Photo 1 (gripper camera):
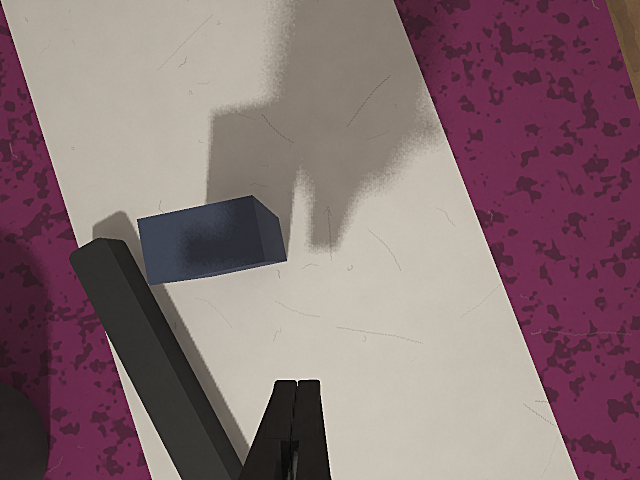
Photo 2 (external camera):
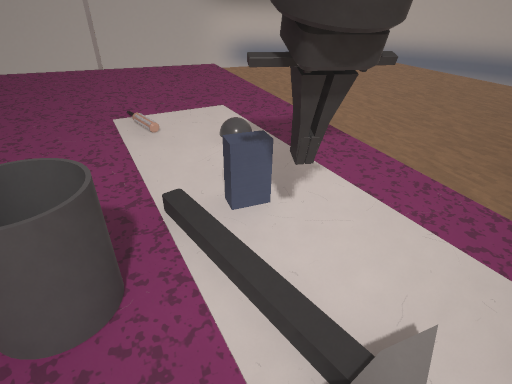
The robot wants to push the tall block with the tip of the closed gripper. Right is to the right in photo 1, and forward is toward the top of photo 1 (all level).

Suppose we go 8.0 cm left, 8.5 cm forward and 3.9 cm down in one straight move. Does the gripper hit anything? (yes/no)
yes
